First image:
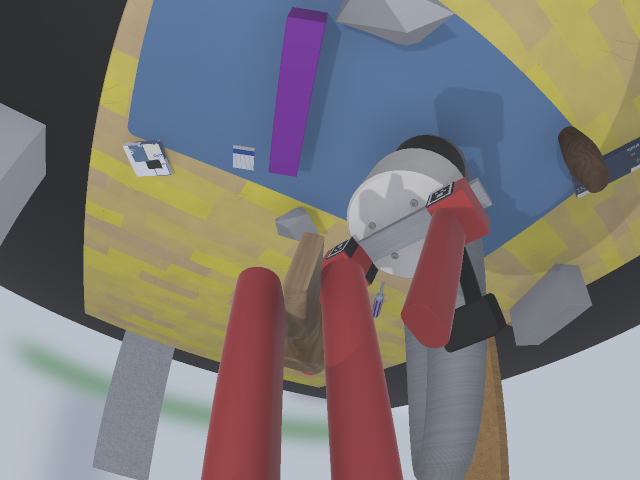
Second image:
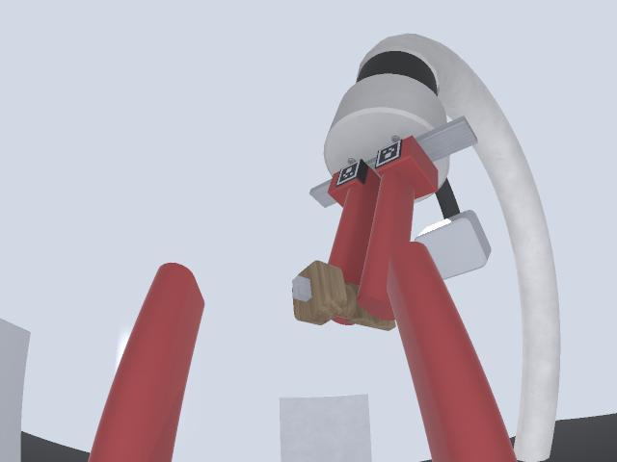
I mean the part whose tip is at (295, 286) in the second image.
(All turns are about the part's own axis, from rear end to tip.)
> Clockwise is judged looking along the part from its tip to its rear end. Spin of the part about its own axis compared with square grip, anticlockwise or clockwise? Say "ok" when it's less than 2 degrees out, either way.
anticlockwise
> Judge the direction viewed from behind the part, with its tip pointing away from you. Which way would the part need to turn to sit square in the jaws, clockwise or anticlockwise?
anticlockwise
